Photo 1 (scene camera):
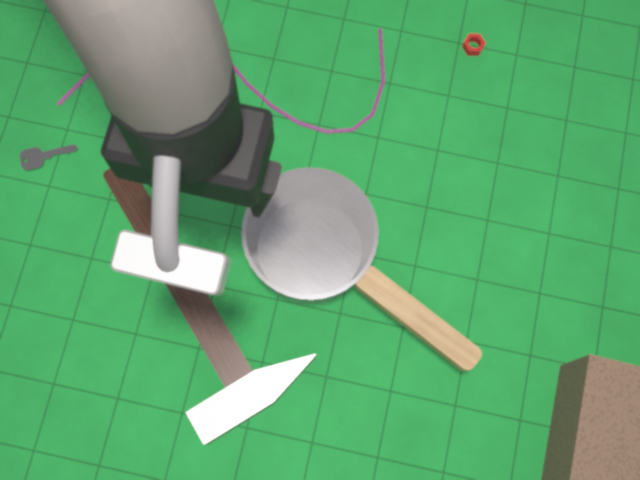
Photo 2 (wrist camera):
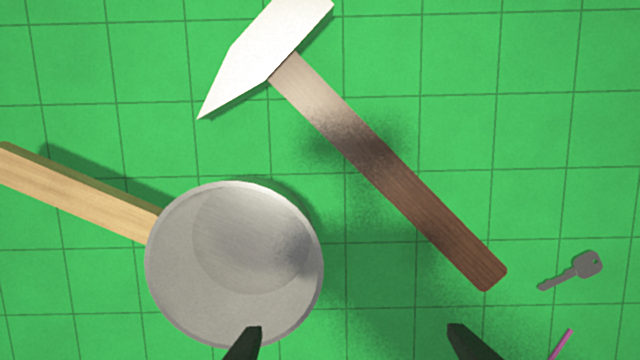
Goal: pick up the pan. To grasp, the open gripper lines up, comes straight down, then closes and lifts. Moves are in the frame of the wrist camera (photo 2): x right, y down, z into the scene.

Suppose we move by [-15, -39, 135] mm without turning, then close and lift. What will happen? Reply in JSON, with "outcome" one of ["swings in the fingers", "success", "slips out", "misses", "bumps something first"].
{"outcome": "swings in the fingers"}

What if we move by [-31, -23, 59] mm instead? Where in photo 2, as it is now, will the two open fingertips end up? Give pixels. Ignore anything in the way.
[219, 237] and [343, 235]

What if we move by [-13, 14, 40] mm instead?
[246, 324] and [385, 322]
